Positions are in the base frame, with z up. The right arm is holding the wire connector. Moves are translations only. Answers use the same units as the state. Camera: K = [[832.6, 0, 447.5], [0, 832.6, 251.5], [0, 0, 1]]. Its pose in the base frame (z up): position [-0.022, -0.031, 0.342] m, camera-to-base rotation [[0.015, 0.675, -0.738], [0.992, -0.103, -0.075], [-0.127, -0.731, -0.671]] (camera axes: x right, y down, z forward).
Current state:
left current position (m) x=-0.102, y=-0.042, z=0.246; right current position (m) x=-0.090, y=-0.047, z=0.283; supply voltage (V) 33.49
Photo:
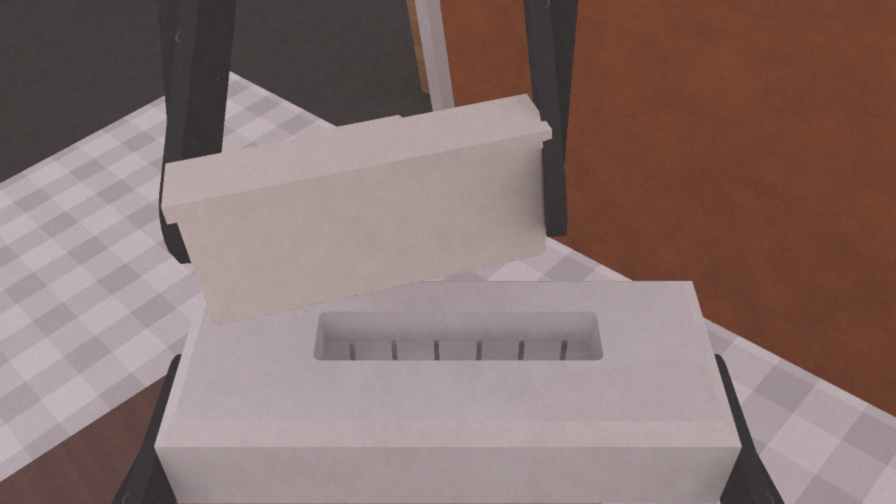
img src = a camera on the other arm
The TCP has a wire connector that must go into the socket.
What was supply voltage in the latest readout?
33.49 V
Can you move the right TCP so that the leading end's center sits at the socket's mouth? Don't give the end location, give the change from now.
x=-0.006, y=0.007, z=-0.020
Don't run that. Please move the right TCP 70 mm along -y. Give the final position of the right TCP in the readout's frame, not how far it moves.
x=-0.090, y=-0.117, z=0.283
